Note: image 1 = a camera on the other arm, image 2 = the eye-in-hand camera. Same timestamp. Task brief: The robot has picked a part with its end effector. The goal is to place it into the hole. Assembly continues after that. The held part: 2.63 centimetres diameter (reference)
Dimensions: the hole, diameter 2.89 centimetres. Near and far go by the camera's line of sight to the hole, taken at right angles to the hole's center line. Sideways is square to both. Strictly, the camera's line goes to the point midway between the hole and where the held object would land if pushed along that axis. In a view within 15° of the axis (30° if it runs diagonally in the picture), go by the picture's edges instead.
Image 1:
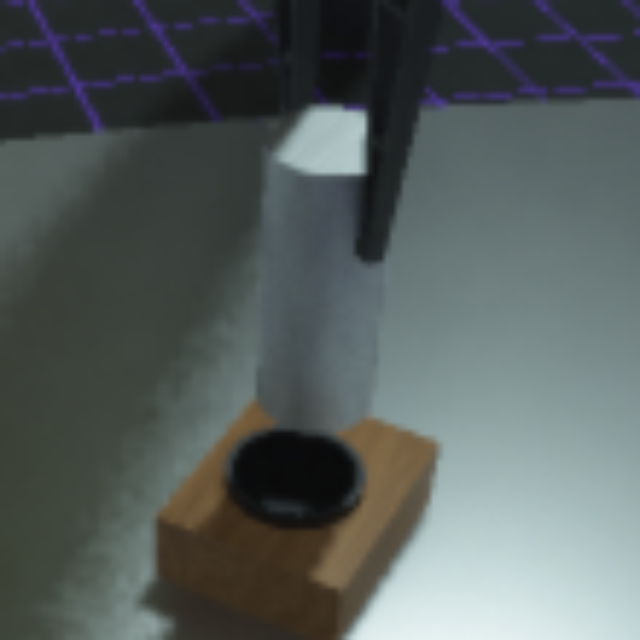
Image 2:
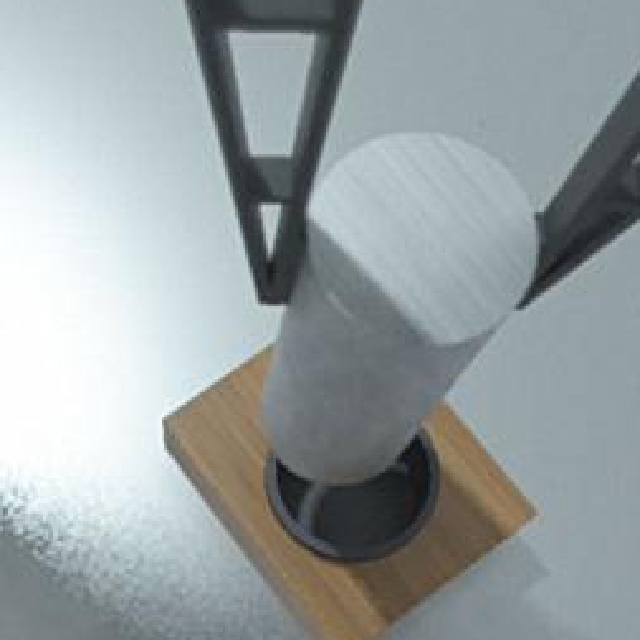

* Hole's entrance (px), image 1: [295, 470]
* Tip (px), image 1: [314, 394]
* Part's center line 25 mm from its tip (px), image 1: [321, 306]
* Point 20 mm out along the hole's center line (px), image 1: [301, 402]
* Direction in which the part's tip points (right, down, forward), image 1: [0.03, 0.67, 0.74]
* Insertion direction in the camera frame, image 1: [0.01, 0.70, 0.72]
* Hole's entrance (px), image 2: [353, 472]
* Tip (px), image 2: [335, 411]
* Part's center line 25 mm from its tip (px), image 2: [360, 361]
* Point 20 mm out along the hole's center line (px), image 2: [370, 440]
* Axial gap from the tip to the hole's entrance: 16.3 mm
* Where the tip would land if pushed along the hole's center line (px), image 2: [324, 439]
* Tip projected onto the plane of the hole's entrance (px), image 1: [309, 449]
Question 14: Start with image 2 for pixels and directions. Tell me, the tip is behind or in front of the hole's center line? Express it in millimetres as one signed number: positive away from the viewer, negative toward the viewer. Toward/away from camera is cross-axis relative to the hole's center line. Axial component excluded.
3.7
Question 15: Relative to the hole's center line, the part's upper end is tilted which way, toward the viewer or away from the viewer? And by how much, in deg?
1° toward
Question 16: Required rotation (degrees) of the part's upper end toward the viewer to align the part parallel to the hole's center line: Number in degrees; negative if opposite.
-1
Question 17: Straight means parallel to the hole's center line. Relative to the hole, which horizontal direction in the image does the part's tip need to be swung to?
Right
